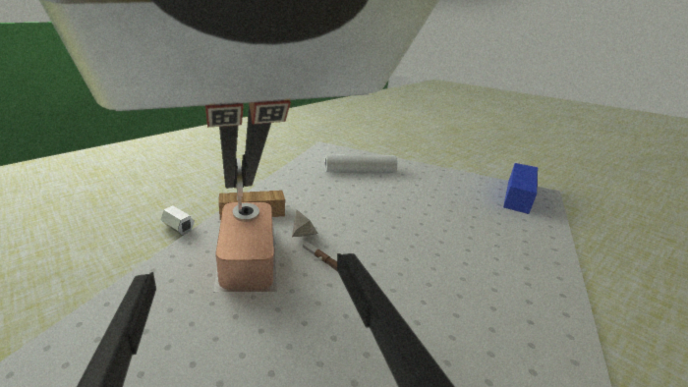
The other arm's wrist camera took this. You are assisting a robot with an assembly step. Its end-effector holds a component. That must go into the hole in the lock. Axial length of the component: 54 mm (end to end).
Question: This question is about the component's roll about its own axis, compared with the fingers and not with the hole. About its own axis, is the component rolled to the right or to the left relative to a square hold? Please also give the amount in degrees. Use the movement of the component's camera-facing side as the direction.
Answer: Hard to tell from this view: somewhere between 10° left and 39° right. A closer look or another angle would help.
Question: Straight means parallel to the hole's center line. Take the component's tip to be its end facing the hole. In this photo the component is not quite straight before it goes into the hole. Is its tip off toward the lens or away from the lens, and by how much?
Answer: Away from the lens, 15°
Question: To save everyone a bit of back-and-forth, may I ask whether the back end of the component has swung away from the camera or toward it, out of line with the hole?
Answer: Toward
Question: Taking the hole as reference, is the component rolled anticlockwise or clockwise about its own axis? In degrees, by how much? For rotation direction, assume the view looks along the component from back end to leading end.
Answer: Unclear from this view: somewhere between 9° clockwise and 39° anticlockwise. I'd look again from closer, or from another side.
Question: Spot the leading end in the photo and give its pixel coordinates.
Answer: [239, 210]
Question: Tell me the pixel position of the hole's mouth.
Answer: [245, 210]
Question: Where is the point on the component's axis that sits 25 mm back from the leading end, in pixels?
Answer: [239, 191]
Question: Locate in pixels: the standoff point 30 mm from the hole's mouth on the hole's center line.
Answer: [244, 180]
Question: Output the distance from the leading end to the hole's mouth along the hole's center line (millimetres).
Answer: 0.4
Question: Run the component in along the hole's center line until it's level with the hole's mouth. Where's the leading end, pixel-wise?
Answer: [239, 211]
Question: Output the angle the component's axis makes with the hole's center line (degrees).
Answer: 15
